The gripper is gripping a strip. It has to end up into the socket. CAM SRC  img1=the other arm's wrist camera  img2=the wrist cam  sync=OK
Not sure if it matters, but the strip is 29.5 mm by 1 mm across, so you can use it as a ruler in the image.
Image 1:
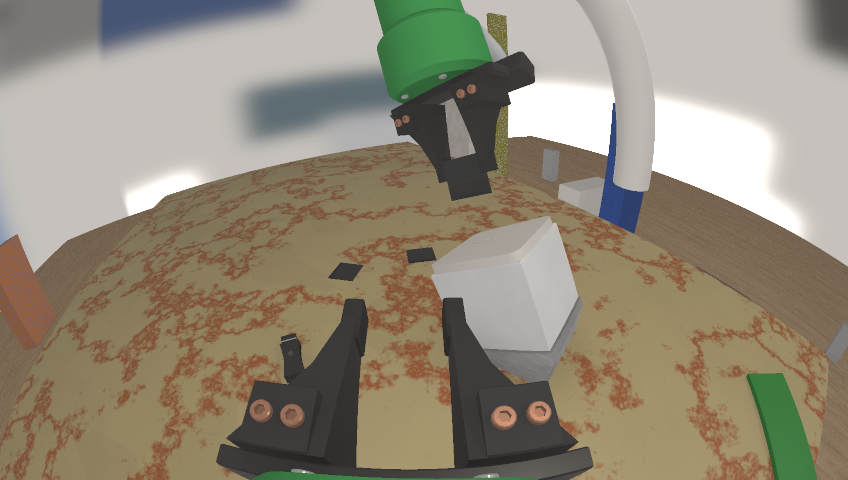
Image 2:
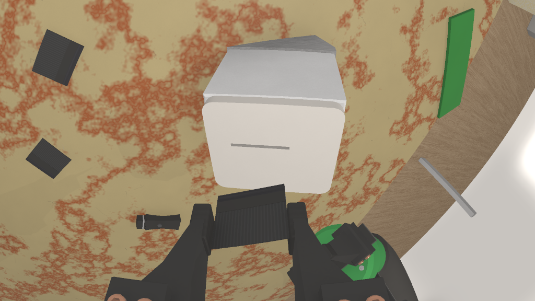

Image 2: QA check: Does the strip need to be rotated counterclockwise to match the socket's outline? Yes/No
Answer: No

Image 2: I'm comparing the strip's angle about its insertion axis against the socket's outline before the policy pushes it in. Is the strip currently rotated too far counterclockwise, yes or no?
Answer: Yes.

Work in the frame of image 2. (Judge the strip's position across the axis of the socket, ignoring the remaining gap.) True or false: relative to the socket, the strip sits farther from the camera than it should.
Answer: False

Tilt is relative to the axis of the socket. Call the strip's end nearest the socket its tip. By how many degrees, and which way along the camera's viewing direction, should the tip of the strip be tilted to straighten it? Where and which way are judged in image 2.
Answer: 7° toward the camera

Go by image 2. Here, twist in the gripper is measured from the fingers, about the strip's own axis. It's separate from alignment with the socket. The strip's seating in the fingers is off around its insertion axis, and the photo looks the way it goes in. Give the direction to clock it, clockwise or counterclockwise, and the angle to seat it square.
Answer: clockwise, 13°

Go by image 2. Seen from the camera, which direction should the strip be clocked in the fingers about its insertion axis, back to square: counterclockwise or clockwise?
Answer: clockwise

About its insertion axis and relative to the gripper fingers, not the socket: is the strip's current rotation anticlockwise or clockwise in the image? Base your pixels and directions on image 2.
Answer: anticlockwise

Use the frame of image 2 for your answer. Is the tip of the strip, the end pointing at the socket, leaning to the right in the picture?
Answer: No

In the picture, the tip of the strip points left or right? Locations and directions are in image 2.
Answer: left

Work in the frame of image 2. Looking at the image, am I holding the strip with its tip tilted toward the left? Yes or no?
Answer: Yes
